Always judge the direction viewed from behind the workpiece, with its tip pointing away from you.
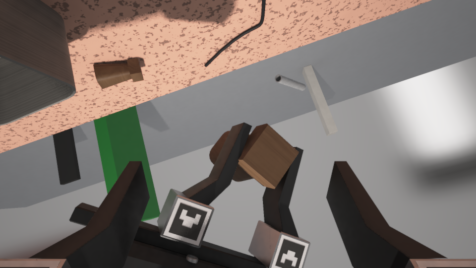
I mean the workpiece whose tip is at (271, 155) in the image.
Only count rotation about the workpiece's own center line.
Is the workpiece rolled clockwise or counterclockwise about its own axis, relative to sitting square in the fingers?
counterclockwise
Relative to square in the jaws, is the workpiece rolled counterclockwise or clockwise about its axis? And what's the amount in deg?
17° counterclockwise
